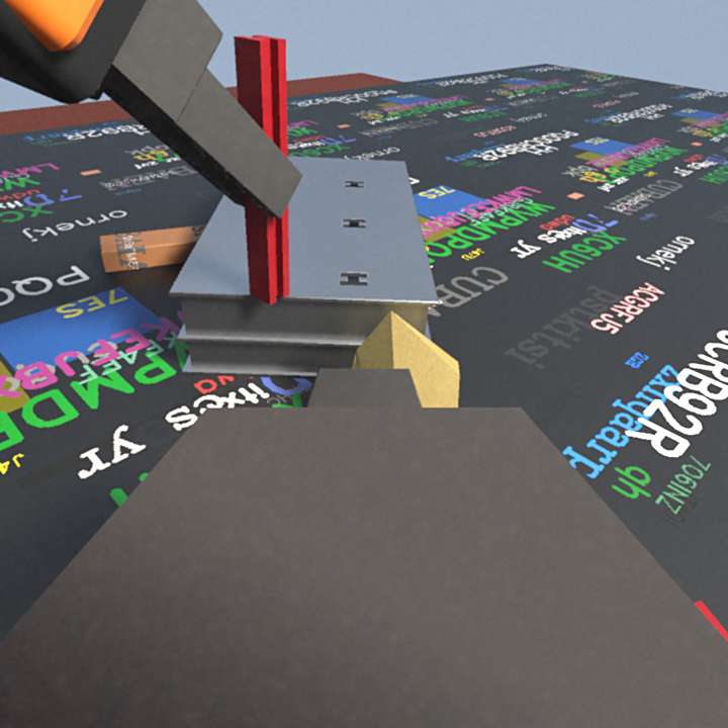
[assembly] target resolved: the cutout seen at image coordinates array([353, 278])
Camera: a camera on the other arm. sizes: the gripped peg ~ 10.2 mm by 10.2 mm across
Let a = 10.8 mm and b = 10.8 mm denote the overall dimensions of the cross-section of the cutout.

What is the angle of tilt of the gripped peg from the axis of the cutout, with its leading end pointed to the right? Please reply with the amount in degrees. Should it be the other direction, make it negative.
-0.9

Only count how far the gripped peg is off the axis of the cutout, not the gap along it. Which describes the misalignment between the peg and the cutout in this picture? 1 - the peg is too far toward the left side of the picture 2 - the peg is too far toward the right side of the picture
1

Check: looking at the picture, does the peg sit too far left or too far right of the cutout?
Too far left

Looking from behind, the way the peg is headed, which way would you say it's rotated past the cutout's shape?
Clockwise.

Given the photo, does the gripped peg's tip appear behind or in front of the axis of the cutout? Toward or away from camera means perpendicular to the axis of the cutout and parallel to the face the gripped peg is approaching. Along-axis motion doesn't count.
in front

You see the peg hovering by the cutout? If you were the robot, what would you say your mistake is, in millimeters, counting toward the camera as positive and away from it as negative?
+16.0 mm

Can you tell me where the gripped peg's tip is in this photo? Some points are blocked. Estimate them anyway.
[269, 295]

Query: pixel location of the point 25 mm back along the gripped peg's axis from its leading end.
[267, 229]

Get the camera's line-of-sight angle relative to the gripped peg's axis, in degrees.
61.4

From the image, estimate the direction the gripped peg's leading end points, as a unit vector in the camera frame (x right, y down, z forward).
[-0.06, 0.81, 0.58]

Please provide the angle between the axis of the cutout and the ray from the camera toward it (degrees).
62.9

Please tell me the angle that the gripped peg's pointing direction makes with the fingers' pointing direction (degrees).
46.3

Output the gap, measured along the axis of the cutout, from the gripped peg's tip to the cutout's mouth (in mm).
1.3

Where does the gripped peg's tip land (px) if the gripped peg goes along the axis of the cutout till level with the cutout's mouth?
[270, 298]

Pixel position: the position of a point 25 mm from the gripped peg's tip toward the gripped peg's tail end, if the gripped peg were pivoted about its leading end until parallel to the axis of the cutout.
[266, 229]
